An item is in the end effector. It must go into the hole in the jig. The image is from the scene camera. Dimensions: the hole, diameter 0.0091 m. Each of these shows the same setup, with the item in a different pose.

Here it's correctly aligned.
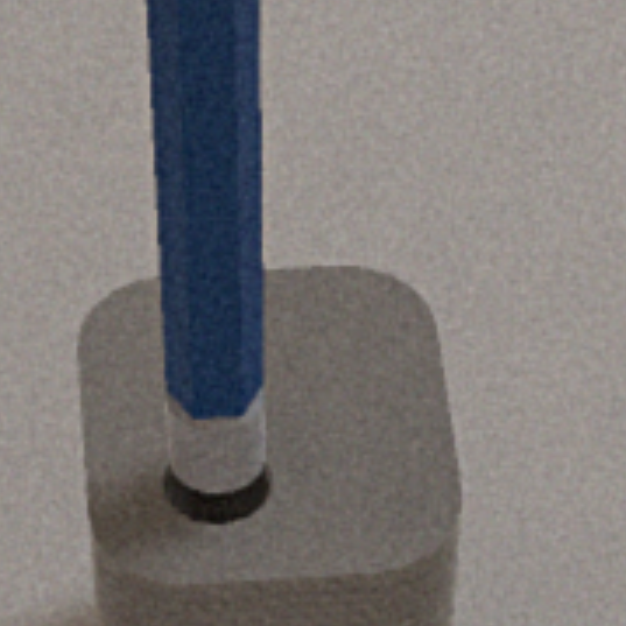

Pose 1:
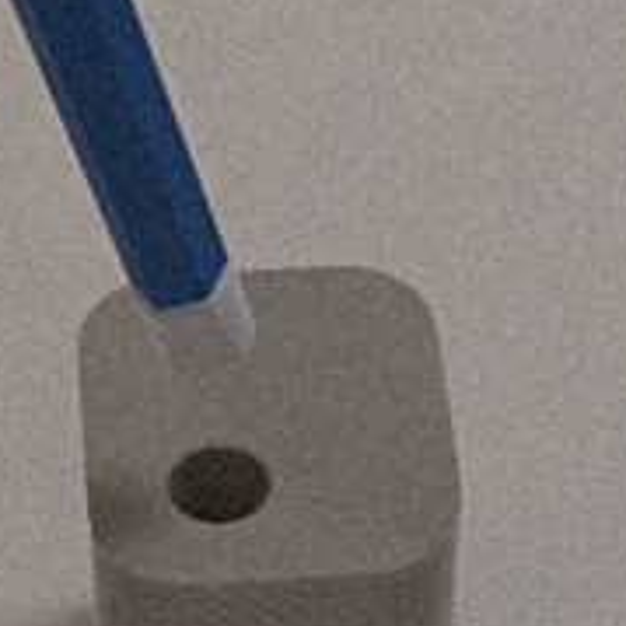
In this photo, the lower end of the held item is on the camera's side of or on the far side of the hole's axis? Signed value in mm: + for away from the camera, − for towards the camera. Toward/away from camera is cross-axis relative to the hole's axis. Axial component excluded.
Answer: 1
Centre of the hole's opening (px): (218, 482)

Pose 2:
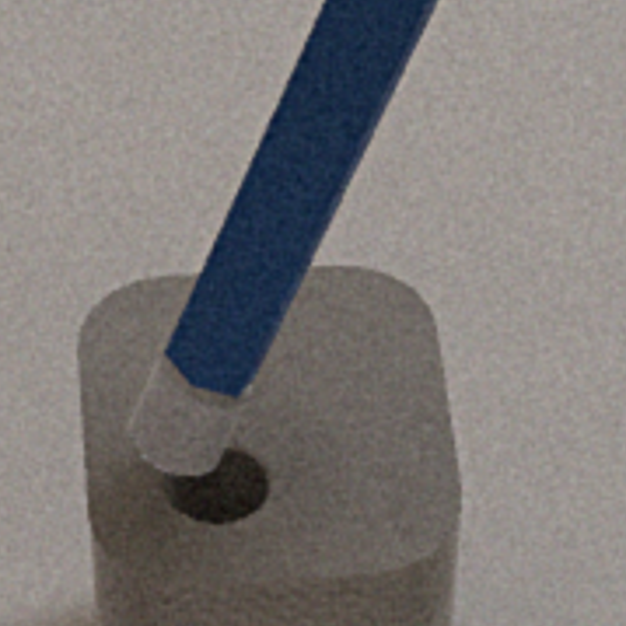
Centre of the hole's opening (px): (218, 482)

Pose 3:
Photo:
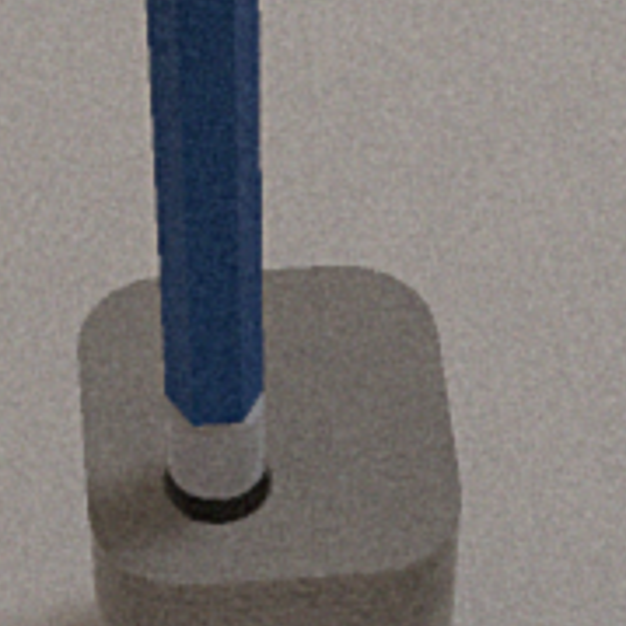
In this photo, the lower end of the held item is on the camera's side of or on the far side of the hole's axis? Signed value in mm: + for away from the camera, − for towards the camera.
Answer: 0
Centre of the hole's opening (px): (218, 482)

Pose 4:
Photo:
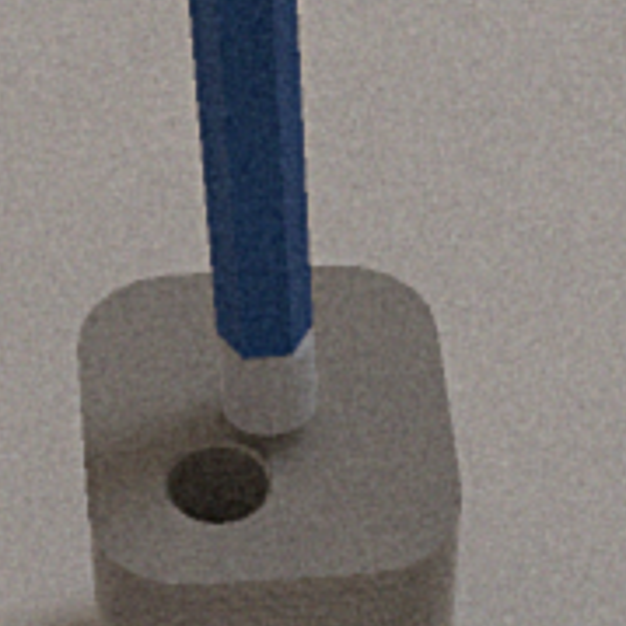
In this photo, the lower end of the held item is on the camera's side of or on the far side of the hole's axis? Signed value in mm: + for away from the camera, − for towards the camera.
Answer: 7
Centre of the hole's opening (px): (218, 482)

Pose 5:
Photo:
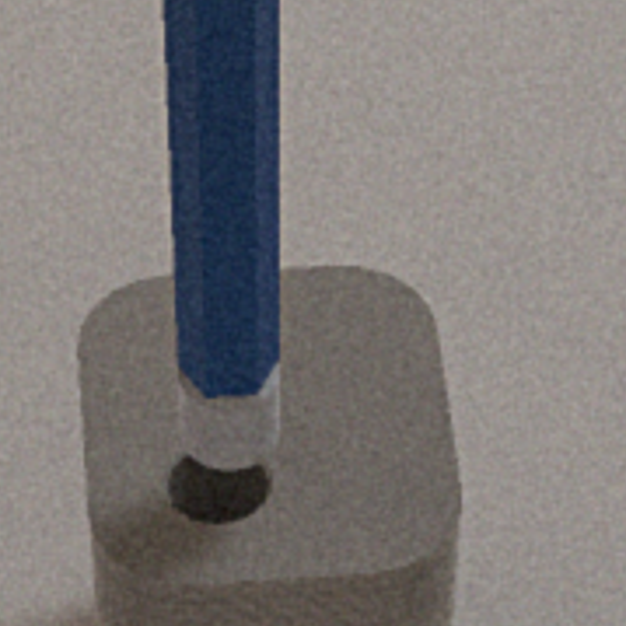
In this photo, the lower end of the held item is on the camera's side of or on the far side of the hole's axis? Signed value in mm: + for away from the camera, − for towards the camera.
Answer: -3
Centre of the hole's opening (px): (218, 482)

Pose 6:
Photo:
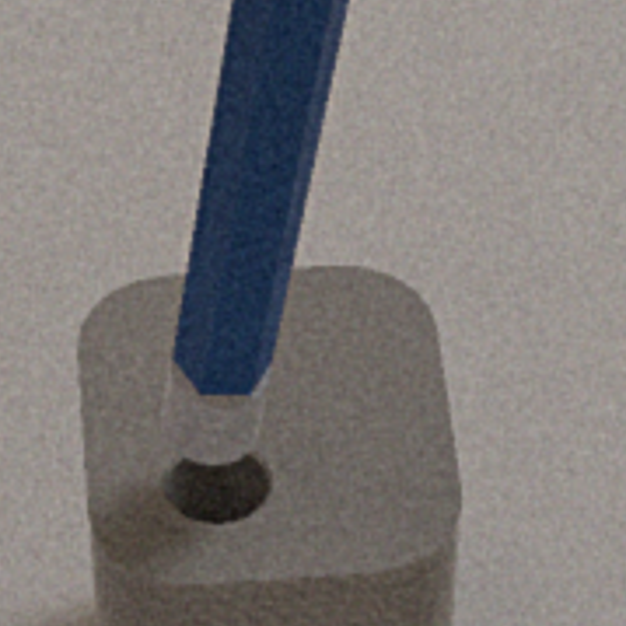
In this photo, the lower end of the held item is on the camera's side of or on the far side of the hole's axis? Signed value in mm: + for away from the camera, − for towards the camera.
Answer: -1
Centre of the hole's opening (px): (218, 482)

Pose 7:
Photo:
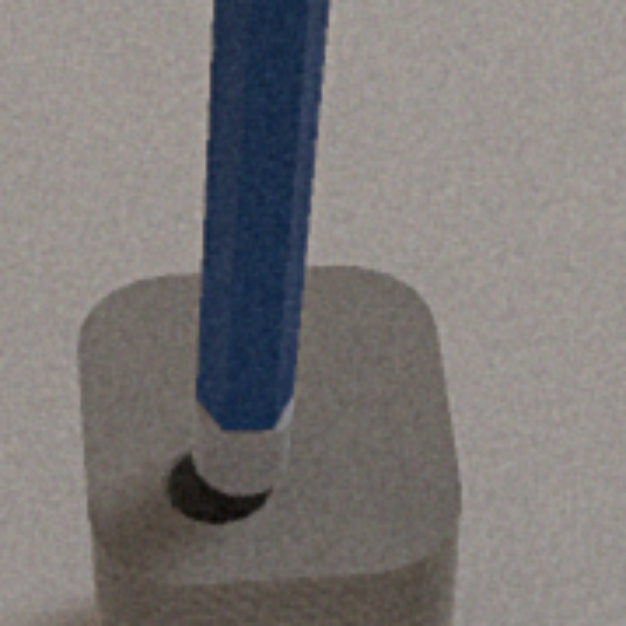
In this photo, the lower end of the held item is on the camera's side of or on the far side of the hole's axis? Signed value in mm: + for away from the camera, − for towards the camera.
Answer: 2
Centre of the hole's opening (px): (218, 482)
